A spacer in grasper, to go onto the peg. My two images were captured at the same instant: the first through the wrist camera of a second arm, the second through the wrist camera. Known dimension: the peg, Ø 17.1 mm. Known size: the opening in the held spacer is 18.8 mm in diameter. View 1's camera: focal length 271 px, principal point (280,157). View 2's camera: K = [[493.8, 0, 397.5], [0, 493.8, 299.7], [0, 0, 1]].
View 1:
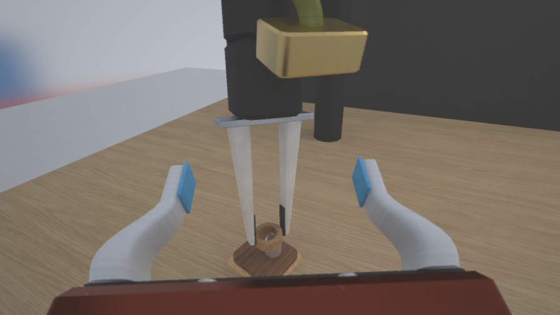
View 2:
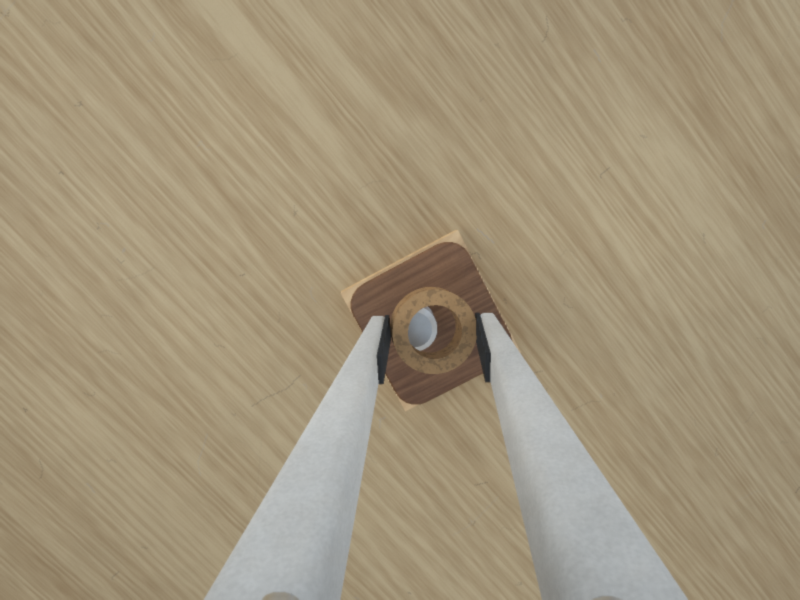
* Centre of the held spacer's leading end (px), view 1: (268,239)
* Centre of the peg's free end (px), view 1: (273,238)
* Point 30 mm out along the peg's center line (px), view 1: (274,217)
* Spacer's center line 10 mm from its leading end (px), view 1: (267,233)
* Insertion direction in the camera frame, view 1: [-0.04, 0.86, 0.50]
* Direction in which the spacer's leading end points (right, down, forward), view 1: [0.07, 0.84, 0.54]
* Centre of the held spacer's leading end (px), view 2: (430,327)
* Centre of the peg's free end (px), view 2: (414,329)
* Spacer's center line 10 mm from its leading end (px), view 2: (435,332)
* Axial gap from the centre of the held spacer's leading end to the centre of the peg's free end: 2.3 mm
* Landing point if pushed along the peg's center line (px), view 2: (429,326)
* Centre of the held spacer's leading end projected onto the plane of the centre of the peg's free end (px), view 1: (268,241)
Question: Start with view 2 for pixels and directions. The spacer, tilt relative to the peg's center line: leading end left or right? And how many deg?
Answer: 7° left
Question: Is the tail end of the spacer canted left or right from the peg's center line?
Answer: Right
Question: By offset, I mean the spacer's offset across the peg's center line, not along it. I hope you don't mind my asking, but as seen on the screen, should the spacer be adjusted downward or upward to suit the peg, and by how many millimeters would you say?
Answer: Downward, 1.4 mm
